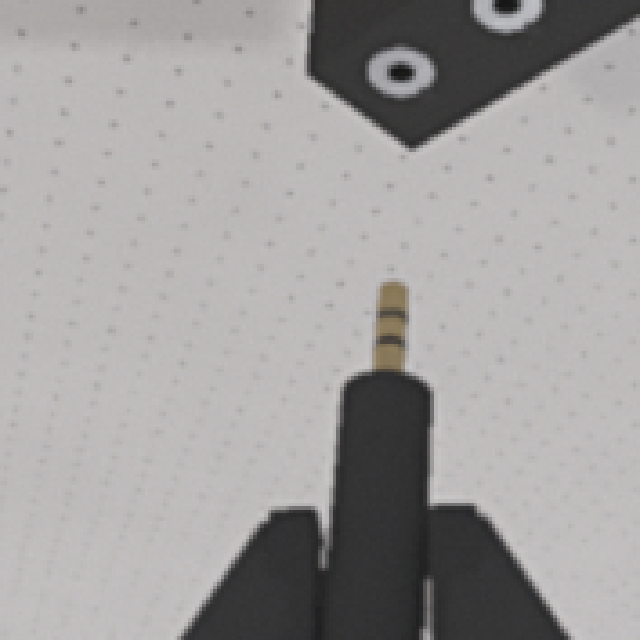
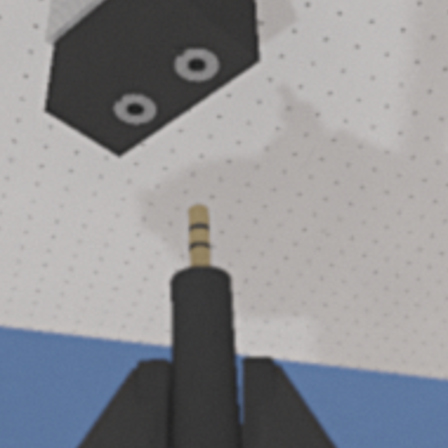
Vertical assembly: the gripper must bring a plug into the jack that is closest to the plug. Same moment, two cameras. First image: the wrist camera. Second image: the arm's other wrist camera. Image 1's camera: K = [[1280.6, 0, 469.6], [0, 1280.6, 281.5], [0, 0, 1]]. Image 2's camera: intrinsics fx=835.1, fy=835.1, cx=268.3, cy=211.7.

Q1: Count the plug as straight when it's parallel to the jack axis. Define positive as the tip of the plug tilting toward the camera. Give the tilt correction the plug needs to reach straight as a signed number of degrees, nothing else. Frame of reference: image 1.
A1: 2

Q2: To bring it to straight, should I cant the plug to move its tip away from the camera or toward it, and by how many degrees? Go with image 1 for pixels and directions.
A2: Tip toward the camera, 2°

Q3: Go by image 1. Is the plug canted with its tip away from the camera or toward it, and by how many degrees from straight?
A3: Tip away from the camera, 2°
